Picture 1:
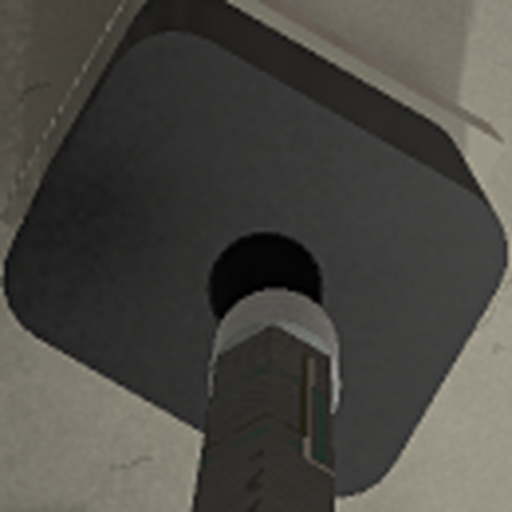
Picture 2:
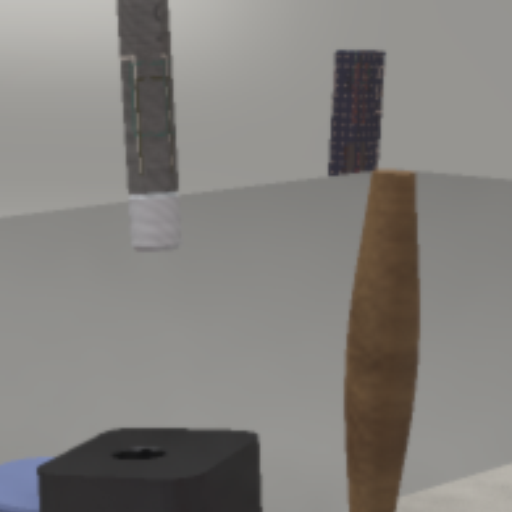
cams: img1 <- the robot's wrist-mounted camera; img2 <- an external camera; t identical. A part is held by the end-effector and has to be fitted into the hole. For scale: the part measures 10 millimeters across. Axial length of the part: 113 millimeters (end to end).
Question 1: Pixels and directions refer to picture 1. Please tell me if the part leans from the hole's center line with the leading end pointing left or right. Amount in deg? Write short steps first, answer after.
Leading end at (276, 347)
30 mm back along its center line: (268, 473)
If it were straight, that would be at (285, 472)
The difference has a component of 16.7 px left
At about 14.96 px/mm, that's 16.7 / 14.96 = 1.1 mm
Its tail end leans asin(1.1 / 30) = 2° that way, so its leading end points right
Final answer: right, 2 degrees
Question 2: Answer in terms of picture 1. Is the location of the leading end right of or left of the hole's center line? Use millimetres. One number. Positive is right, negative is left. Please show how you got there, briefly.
Leading end at (276, 347), hole at (265, 289)
Gap along the axis ≈ 40.5 mm
Pushed straight in, it lands at (268, 234)
Its miss has a component of 3.1 px right
Scale that way ≈ 9.94 px/mm
Offset = 3.1 / 9.94 = 0.3 mm
Final answer: 0.3
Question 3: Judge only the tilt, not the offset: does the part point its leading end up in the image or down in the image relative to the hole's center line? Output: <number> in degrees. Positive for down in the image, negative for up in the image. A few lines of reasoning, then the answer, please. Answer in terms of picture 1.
Leading end at (276, 347)
30 mm back along its center line: (268, 473)
If it were straight, that would be at (285, 472)
The difference has a component of 1.2 px down in the image
At about 14.78 px/mm, that's 1.2 / 14.78 = 0.1 mm
Its tail end leans asin(0.1 / 30) = 0° that way
Final answer: 0
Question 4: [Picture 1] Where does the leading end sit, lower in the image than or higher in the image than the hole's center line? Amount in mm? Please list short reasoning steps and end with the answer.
Leading end at (276, 347), hole at (265, 289)
Gap along the axis ≈ 40.5 mm
Pushed straight in, it lands at (268, 234)
Its miss has a component of 54.6 px up in the image
Scale that way ≈ 9.86 px/mm
Offset = 54.6 / 9.86 = 5.5 mm
Final answer: higher, 5.5 mm
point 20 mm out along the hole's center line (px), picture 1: (268, 344)
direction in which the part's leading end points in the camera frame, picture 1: [0.04, -0.04, 1.00]
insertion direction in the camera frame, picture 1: [0.00, -0.04, 1.00]
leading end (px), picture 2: (157, 250)
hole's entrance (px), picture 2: (139, 453)
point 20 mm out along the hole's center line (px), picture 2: (134, 355)
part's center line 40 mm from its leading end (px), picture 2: (144, 43)
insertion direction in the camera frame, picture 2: [0.06, 0.98, 0.19]
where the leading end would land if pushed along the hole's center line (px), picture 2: (167, 451)
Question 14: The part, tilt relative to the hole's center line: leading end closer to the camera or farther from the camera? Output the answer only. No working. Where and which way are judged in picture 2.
closer
